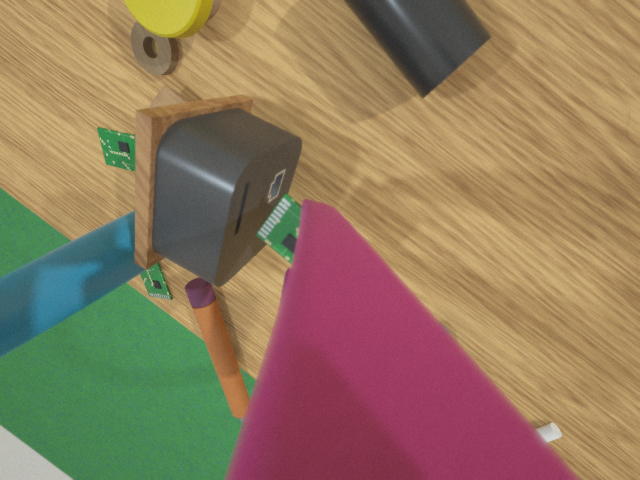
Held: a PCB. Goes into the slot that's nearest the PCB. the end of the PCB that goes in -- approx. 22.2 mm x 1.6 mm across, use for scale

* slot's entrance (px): (241, 209)
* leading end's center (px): (270, 214)
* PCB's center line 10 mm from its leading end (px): (290, 231)
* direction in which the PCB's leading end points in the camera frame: [-0.76, -0.64, -0.05]
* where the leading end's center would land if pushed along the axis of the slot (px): (249, 203)

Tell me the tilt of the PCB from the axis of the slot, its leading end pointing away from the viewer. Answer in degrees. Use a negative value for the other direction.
-10

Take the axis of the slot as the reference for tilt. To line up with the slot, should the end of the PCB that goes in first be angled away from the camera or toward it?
away

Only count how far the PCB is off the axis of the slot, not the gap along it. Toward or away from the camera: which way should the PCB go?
Toward the camera

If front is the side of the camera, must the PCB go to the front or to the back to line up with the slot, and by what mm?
To the front, 4 mm.

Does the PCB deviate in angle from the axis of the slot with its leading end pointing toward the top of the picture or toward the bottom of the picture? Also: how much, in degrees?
up, 13°

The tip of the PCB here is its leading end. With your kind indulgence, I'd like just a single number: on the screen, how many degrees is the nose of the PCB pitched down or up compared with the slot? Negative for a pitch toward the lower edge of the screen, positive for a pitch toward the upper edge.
+13°
